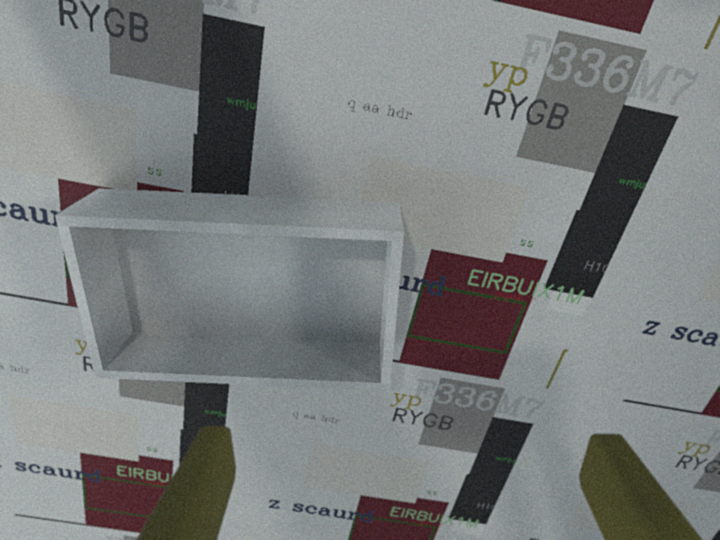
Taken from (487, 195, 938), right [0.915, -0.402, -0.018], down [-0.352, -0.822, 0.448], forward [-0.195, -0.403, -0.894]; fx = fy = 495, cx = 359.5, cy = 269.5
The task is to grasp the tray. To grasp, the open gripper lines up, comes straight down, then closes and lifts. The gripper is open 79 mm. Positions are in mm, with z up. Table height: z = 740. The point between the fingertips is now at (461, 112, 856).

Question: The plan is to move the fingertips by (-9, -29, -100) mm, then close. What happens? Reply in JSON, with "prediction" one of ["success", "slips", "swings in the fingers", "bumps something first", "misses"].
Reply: {"prediction": "success"}
